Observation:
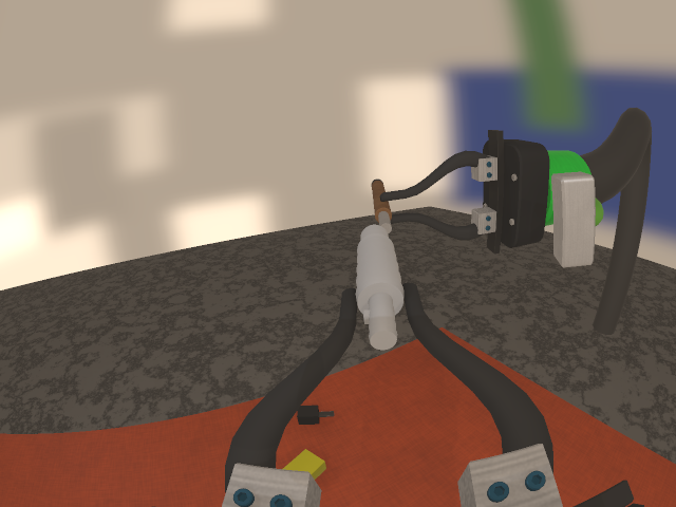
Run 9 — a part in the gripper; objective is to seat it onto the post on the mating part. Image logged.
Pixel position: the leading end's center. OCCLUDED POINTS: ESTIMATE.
[374, 237]

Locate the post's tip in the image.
[385, 228]

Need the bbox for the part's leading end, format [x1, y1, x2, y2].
[360, 224, 388, 249]

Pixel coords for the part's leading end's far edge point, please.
[376, 249]

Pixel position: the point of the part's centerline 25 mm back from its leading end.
[376, 258]

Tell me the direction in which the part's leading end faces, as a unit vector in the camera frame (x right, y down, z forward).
[0.09, -0.43, 0.90]

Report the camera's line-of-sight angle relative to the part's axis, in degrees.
24

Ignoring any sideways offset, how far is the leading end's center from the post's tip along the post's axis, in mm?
9 mm

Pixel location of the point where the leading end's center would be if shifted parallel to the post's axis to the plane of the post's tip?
[373, 231]

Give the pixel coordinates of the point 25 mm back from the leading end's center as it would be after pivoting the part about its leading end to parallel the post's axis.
[375, 257]

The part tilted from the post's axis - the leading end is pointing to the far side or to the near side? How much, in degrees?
1 degree to the near side

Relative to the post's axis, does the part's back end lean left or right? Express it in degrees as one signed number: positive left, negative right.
-1

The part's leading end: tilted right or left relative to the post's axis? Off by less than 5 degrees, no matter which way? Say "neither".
neither
